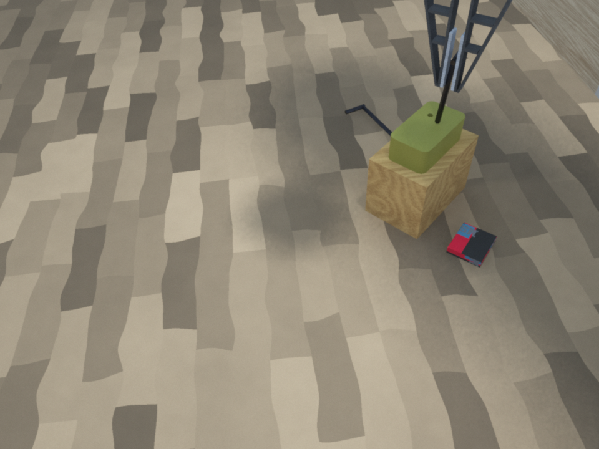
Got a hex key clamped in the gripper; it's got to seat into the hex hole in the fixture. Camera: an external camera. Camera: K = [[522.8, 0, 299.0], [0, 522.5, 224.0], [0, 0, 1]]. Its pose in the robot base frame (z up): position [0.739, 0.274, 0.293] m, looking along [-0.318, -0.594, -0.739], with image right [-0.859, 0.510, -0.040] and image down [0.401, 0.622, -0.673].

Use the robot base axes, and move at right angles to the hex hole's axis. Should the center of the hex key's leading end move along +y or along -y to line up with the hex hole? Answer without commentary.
-y
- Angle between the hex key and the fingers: 11°
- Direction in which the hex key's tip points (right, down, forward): [0.03, 0.52, 0.86]

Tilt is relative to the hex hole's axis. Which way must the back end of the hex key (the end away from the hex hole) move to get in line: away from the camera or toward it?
Away from the camera
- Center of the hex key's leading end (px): (437, 122)

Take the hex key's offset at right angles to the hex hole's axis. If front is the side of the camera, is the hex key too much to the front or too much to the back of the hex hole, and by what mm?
Too much to the front, 9 mm.

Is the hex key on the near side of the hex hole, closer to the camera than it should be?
Yes

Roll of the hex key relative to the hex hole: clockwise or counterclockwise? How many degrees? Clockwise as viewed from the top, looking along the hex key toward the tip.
Unclear from this view: somewhere between 1° clockwise and 70° counterclockwise. A closer look or another angle would help.
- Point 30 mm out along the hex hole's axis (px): (436, 77)
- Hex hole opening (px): (430, 115)
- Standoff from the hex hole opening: 1 mm

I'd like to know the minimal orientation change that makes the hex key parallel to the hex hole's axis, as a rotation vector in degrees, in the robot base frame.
[10, -5, 0]

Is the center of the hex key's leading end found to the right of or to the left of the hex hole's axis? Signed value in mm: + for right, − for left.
5

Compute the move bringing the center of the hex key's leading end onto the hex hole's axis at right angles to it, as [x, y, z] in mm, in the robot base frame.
[-2.6, -10.0, 0.0]

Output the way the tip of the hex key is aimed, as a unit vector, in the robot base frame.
[-0.09, -0.17, -0.98]

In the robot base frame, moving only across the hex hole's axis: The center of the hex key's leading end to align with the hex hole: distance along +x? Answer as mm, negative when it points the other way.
-3

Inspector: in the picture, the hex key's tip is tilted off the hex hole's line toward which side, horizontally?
Left
